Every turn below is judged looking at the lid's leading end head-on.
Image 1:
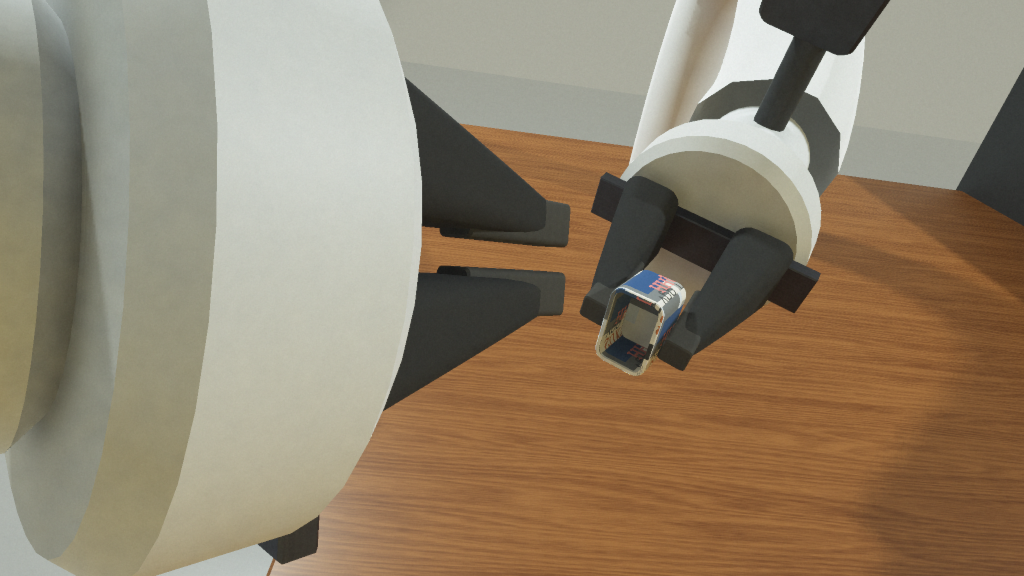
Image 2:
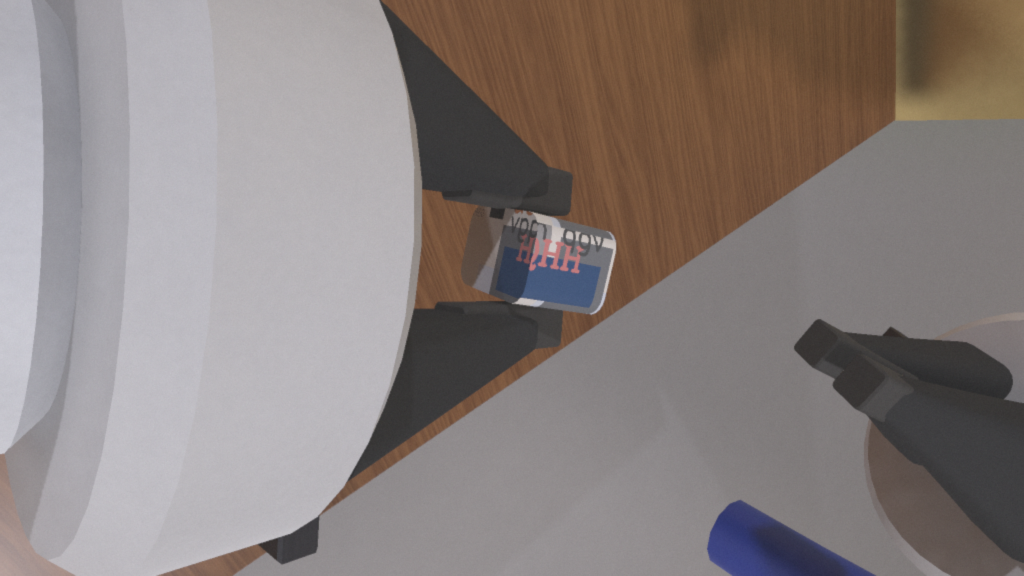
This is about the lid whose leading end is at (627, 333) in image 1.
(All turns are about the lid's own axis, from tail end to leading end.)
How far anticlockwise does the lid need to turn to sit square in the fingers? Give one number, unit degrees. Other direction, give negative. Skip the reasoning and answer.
-6.7

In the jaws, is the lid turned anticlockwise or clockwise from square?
Anticlockwise
